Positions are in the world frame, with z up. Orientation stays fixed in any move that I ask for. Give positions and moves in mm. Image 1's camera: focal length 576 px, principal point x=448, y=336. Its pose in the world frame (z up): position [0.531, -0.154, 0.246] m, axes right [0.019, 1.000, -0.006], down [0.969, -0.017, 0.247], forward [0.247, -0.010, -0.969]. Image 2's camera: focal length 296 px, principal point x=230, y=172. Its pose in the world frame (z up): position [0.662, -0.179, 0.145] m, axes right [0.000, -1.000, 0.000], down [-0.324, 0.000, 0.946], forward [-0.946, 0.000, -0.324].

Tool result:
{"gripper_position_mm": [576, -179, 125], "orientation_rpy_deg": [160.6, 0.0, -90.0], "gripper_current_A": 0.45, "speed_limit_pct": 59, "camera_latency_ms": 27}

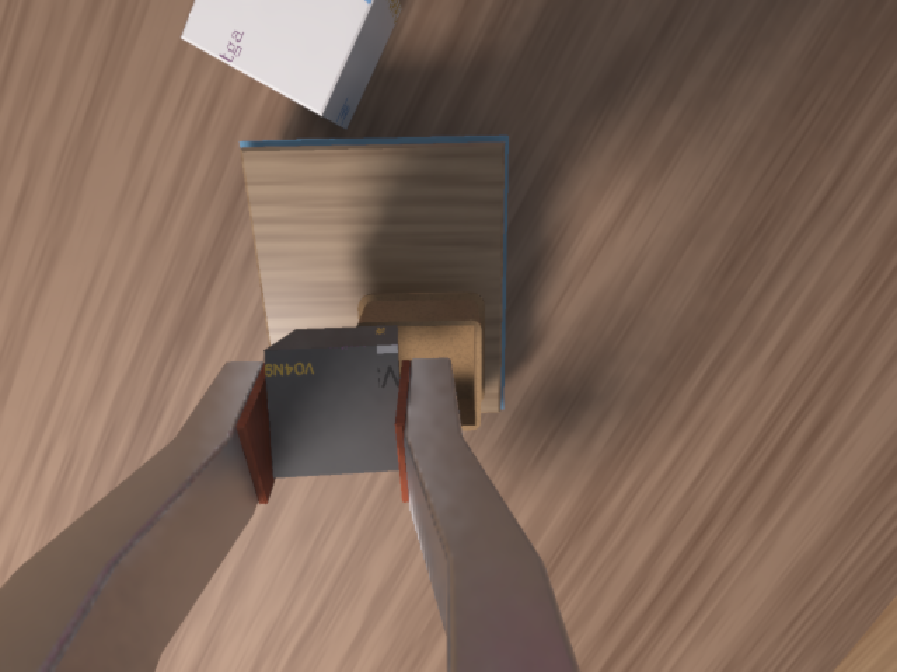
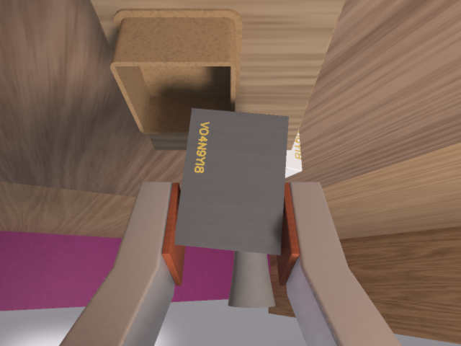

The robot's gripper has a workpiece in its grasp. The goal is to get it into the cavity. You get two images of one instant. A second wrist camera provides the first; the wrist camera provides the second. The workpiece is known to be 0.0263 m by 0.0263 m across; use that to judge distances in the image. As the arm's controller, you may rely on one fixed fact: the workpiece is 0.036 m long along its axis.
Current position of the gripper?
[576, -179, 125]

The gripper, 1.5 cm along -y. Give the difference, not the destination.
[0, -15, 0]
